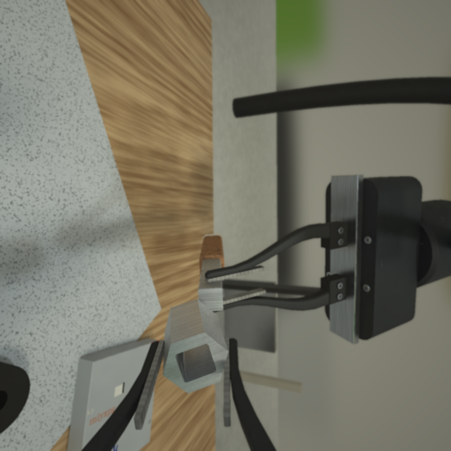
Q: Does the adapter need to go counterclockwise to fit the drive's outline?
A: No
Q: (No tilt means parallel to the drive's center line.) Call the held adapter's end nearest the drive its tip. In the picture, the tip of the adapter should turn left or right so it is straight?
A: right
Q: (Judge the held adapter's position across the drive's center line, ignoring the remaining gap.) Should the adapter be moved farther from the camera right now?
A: No
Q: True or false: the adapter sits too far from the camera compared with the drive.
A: True
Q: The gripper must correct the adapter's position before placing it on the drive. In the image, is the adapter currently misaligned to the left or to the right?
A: To the left
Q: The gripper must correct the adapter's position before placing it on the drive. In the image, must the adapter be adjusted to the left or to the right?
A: To the right
